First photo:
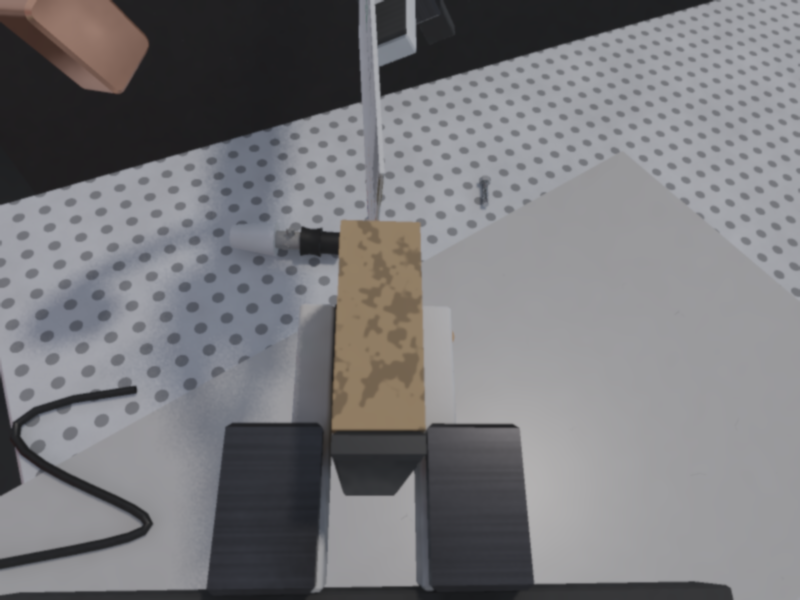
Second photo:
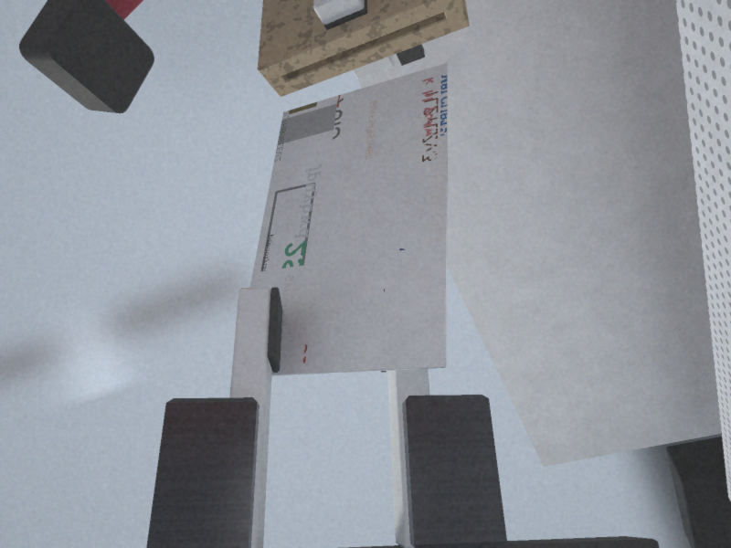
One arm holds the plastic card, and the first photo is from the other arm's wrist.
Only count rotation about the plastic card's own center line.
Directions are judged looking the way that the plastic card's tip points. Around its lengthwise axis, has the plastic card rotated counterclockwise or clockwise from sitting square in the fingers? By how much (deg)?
30° counterclockwise

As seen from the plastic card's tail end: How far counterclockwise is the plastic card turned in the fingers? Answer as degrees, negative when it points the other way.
30

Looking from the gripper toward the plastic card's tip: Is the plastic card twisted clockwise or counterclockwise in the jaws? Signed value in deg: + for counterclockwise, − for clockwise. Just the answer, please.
30

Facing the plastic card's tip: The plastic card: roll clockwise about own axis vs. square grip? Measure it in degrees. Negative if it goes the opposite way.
30
